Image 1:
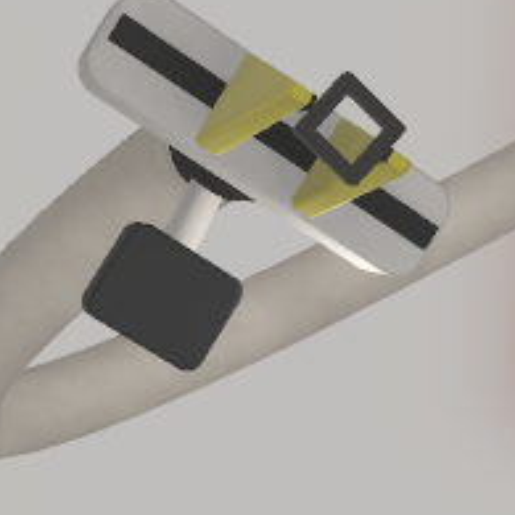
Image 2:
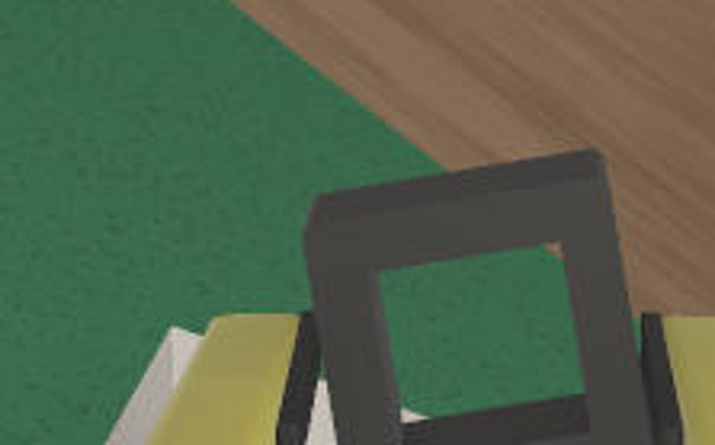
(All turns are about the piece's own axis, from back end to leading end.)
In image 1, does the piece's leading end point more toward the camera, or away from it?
Toward
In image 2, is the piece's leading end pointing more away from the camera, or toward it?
Away
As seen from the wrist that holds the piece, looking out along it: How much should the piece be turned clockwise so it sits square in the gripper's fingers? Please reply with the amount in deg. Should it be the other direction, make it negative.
+9.9
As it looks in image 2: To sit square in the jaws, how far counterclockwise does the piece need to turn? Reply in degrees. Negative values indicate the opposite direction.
-9.9
